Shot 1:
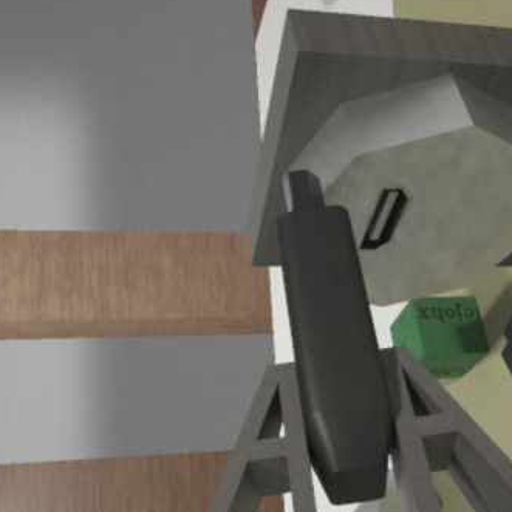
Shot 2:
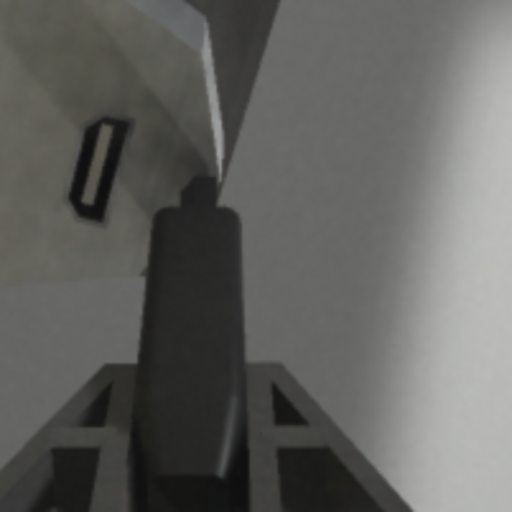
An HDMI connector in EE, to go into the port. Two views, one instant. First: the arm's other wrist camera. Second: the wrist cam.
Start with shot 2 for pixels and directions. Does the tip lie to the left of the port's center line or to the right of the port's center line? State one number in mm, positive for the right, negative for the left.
13.6

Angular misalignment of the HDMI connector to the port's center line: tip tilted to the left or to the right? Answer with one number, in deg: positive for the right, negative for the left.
-1.6

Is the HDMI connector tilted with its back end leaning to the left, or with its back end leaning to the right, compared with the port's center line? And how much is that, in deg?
1.6° right

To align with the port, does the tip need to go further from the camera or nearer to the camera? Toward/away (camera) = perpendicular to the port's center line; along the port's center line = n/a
nearer

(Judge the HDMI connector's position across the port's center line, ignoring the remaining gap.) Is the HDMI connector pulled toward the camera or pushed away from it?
pushed

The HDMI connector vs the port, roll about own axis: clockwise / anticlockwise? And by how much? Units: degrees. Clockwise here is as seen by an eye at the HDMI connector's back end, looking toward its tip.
15.8° anticlockwise

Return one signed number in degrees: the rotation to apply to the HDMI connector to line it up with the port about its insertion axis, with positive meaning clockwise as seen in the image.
15.8
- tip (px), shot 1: (306, 201)
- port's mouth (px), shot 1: (384, 220)
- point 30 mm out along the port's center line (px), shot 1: (432, 382)
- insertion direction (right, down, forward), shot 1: [-0.14, -0.83, 0.54]
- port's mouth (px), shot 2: (96, 168)
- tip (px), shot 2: (199, 225)
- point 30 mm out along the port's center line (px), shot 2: (54, 328)
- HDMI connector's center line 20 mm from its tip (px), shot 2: (195, 332)
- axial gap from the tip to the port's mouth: 0.2 mm
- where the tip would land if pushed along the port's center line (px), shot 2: (199, 224)
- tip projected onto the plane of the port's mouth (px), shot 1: (306, 200)
